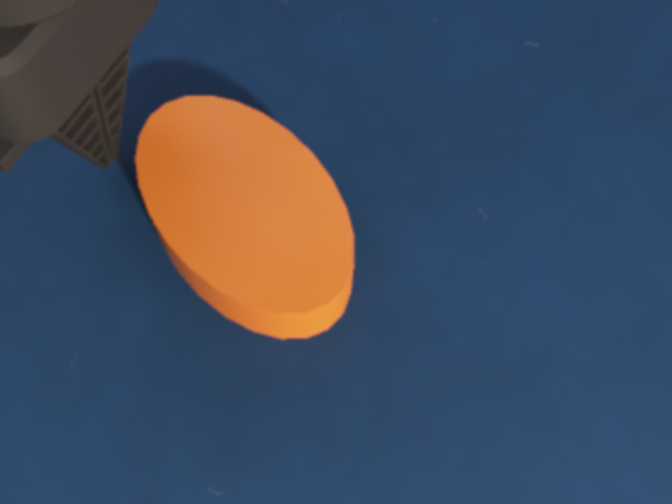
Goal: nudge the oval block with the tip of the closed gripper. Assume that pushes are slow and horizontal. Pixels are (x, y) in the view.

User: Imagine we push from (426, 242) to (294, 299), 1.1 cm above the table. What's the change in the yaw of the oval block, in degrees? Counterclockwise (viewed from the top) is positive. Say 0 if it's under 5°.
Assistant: -24
